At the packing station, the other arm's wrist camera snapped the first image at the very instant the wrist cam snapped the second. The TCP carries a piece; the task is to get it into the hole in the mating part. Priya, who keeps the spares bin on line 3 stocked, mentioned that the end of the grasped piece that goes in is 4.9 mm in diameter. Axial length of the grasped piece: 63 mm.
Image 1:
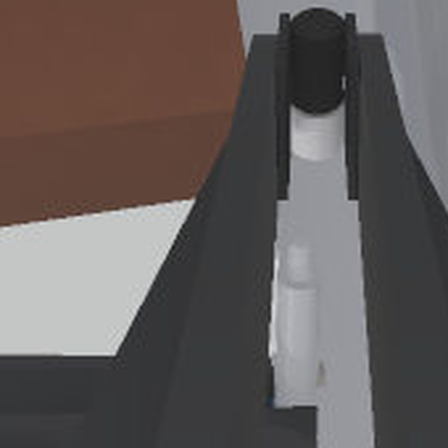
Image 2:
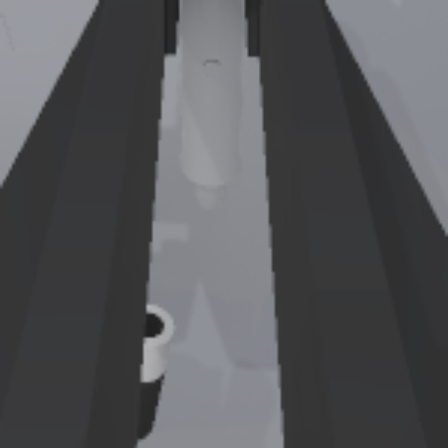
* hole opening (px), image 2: x=148, y=324
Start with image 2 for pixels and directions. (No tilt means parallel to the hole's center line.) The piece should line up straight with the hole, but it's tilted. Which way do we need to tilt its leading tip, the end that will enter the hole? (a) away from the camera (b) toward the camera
b
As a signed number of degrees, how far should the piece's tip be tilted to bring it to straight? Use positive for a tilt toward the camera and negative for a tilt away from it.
+3°
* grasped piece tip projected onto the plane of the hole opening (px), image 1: x=302, y=122
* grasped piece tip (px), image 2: x=211, y=202
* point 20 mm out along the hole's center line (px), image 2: x=166, y=233
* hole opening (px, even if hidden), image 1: x=315, y=143
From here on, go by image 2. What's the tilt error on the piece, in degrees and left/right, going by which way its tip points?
9° right
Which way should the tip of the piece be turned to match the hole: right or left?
Left
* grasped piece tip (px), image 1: x=301, y=242
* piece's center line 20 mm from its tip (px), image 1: x=298, y=325
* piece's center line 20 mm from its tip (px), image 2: x=211, y=96
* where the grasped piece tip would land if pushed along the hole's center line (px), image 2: x=181, y=337
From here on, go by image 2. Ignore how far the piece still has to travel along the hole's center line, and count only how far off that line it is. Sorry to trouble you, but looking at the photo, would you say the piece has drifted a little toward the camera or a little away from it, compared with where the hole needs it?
toward
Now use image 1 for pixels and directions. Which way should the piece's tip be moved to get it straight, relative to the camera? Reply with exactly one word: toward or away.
toward
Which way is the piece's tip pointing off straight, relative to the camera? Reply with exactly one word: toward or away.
away
